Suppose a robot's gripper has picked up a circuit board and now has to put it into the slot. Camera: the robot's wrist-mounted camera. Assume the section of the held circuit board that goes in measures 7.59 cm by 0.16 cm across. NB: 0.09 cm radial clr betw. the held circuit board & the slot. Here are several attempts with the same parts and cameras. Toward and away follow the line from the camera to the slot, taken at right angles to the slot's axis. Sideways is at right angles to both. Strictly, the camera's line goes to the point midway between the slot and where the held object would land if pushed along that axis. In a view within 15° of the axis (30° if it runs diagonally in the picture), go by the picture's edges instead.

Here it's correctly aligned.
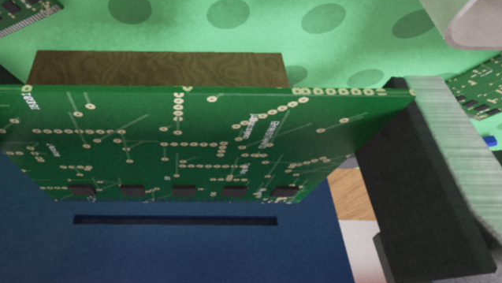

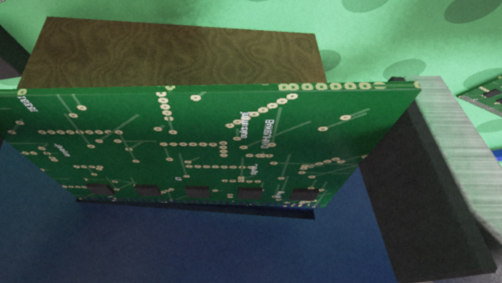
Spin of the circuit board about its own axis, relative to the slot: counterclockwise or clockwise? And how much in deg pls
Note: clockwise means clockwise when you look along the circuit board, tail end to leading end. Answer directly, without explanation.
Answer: 0 deg
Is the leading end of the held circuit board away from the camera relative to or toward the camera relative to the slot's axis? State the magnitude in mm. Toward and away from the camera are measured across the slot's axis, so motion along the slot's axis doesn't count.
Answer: 0 mm
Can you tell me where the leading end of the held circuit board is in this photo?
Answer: (195, 201)

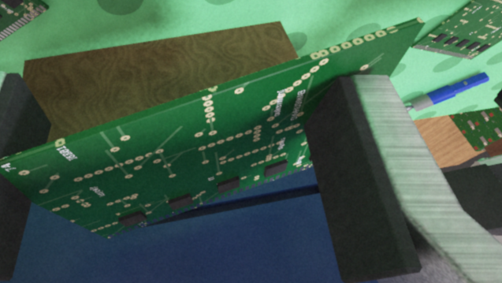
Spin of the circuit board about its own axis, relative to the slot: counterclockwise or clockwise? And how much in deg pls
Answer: Counterclockwise, 7 deg
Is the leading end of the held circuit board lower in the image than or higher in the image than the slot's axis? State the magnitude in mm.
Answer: 0 mm
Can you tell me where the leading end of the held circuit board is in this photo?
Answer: (222, 195)

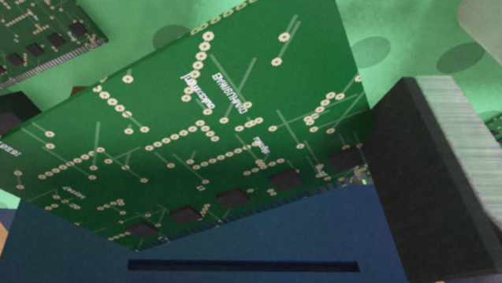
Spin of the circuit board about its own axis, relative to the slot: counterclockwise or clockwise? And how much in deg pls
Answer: Counterclockwise, 5 deg
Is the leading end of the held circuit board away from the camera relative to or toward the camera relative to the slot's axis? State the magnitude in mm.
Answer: Away, 2 mm
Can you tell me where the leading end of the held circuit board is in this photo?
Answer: (246, 214)

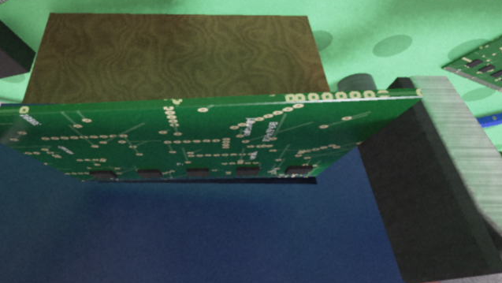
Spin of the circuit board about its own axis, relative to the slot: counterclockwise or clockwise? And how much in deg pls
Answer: 0 deg
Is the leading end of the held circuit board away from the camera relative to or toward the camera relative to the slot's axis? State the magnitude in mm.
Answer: Toward, 4 mm
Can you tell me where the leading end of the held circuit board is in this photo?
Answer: (194, 176)

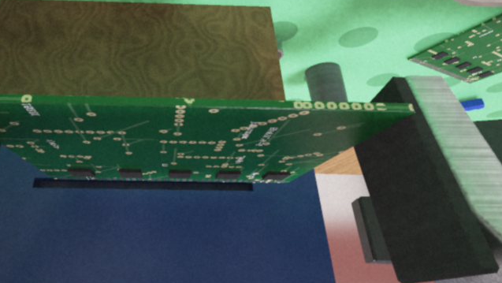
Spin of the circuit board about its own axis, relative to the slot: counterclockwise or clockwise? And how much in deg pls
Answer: 0 deg
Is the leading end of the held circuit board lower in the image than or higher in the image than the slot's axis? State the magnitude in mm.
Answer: 0 mm
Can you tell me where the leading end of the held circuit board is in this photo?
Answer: (171, 178)

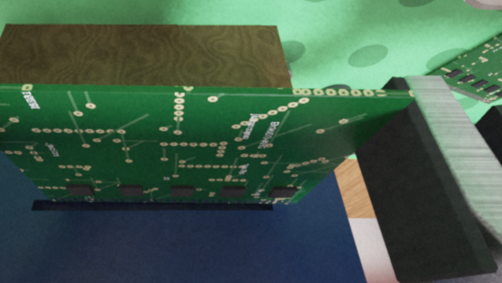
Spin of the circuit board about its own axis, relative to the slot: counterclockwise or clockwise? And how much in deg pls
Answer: Clockwise, 1 deg
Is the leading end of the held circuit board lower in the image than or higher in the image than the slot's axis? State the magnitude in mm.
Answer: 0 mm
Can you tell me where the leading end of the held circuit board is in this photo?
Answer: (174, 200)

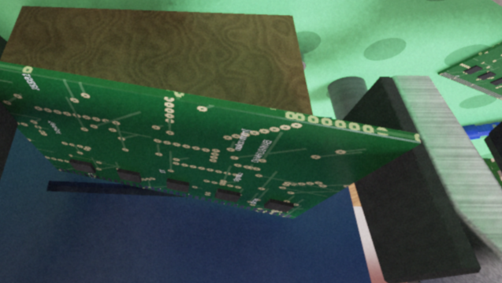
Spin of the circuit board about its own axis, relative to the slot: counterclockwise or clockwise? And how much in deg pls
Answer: Clockwise, 9 deg
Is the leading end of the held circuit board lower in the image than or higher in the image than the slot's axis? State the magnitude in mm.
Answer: Lower, 1 mm
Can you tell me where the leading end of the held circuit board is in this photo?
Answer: (172, 191)
